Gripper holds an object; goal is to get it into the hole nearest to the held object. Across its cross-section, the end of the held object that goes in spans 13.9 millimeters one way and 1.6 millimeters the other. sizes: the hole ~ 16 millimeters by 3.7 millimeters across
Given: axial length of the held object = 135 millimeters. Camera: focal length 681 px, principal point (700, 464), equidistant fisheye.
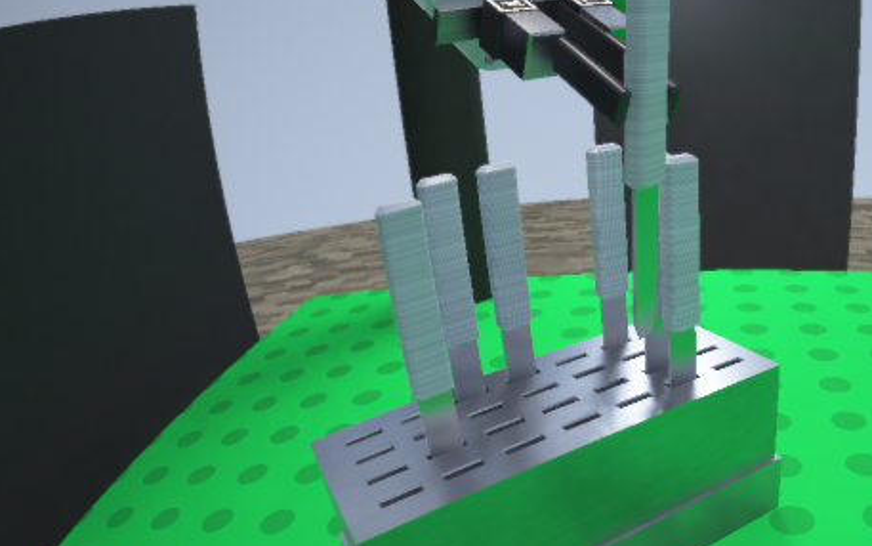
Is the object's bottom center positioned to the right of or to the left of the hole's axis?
Right

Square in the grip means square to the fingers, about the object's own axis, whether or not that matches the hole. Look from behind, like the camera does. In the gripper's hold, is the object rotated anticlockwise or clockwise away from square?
It's rotated anticlockwise by 20.3 degrees.

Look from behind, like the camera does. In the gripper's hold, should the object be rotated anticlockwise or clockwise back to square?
It should be rotated clockwise by 20.3 degrees.

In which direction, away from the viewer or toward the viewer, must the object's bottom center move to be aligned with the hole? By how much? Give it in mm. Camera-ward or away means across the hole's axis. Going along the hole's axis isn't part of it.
Toward, 0.1 mm

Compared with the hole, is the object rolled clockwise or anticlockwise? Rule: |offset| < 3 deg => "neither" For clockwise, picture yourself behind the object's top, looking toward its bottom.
Anticlockwise

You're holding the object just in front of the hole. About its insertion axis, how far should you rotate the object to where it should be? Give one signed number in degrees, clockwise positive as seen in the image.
+20.3°

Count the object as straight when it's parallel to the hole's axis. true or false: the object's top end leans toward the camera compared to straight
true

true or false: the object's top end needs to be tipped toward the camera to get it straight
false

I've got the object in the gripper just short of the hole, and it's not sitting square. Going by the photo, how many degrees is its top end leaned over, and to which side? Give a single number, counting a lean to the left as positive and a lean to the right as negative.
-2.3°

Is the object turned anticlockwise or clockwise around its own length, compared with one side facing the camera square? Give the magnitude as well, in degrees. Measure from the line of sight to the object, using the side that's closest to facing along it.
Clockwise, 34.2 deg

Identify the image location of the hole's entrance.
(634, 399)

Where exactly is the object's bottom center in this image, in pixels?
(645, 335)

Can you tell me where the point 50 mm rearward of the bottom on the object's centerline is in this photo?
(645, 217)

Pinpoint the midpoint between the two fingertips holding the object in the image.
(650, 107)

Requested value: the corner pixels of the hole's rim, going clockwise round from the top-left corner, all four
(615, 404), (647, 392), (652, 395), (620, 407)

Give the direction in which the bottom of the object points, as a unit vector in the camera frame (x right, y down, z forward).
[-0.04, 0.76, 0.65]

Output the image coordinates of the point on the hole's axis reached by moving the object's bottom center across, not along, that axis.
(630, 336)

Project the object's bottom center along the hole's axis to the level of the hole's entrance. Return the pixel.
(648, 398)
